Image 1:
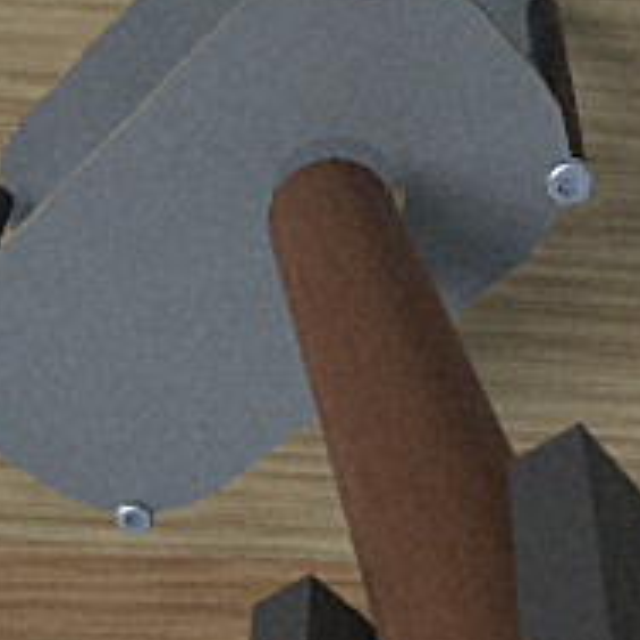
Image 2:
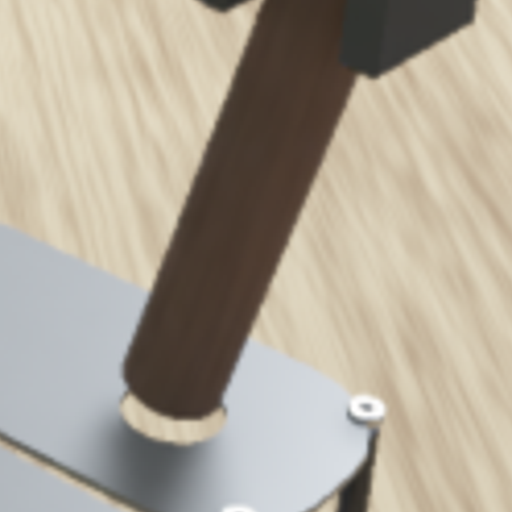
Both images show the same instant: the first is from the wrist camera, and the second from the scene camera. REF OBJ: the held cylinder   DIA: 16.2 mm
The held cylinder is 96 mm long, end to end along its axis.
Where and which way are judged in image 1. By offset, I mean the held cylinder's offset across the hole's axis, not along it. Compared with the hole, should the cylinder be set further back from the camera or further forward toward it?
Further forward

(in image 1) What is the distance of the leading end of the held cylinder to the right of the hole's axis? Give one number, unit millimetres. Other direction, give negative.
-0.9

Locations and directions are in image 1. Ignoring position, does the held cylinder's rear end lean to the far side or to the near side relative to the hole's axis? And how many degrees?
10° to the near side

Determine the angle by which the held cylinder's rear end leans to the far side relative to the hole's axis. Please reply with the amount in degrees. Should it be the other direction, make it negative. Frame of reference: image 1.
-10

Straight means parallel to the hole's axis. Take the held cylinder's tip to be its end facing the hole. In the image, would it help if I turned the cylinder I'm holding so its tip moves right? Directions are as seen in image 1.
Yes

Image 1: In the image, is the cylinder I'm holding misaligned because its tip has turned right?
No

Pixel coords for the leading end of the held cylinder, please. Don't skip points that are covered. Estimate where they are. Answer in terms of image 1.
(330, 217)

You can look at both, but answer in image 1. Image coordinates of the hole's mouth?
(338, 197)

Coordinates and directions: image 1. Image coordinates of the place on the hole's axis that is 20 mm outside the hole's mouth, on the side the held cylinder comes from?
(333, 292)

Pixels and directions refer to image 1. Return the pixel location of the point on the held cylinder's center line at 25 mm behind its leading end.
(363, 308)

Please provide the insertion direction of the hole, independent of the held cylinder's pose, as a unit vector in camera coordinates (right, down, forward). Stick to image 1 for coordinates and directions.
[0.00, -0.74, 0.67]

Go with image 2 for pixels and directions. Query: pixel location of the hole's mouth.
(173, 409)

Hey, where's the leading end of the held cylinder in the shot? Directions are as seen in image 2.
(169, 389)

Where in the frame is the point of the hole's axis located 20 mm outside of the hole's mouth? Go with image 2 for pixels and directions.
(185, 301)

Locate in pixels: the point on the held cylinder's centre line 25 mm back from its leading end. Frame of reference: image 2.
(215, 274)

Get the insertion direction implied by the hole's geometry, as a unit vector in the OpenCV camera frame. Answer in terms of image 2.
[-0.01, 0.90, 0.43]

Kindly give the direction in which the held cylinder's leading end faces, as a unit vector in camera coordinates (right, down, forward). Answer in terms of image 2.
[-0.18, 0.80, 0.58]

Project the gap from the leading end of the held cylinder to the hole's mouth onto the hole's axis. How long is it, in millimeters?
3.2 mm

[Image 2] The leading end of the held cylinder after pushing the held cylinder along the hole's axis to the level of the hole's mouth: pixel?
(167, 405)

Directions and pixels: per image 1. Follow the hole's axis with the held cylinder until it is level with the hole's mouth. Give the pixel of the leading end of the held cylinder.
(331, 203)

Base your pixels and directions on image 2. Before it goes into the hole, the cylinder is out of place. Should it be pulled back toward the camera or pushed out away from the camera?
Pulled back

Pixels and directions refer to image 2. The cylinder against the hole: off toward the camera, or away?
away
